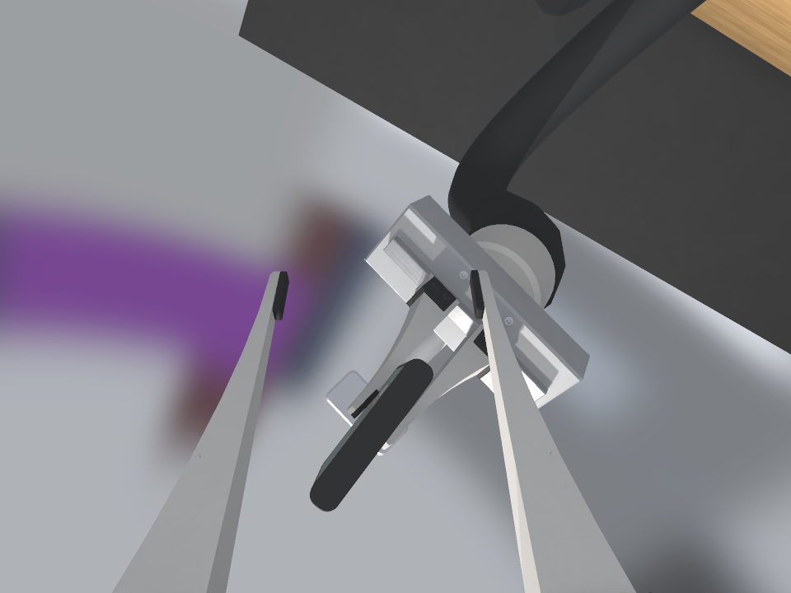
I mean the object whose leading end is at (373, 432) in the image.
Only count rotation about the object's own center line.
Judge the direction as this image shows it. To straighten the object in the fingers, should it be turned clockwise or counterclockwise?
clockwise

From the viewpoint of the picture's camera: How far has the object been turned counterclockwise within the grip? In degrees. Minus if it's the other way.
8

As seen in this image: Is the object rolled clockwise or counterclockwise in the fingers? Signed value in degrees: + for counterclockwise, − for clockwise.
8

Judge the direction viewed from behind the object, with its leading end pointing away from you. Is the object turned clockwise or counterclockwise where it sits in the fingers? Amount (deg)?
8 degrees clockwise
